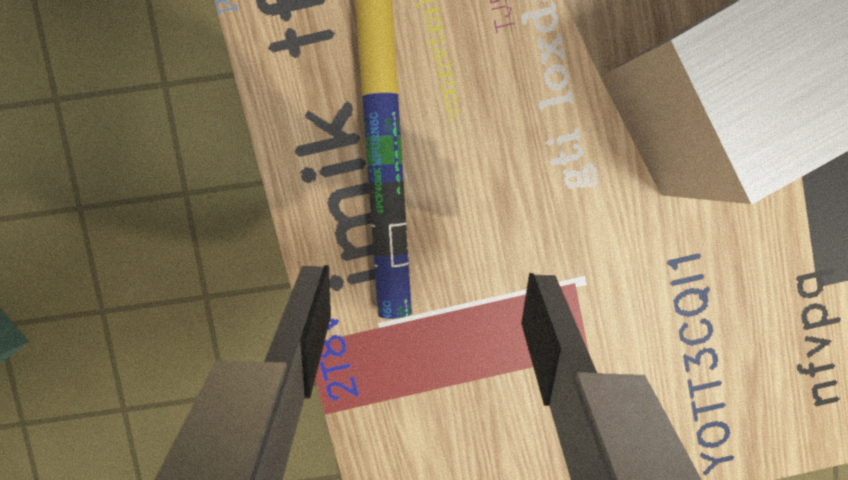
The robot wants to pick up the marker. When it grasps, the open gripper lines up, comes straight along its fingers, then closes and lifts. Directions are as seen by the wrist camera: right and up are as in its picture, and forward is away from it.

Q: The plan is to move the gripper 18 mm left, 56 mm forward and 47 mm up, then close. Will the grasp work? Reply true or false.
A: true
